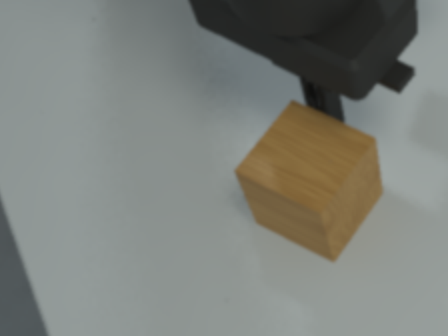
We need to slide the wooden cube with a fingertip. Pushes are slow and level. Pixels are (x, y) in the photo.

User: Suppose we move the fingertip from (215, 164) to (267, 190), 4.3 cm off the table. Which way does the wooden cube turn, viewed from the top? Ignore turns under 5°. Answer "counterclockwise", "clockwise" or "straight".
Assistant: counterclockwise
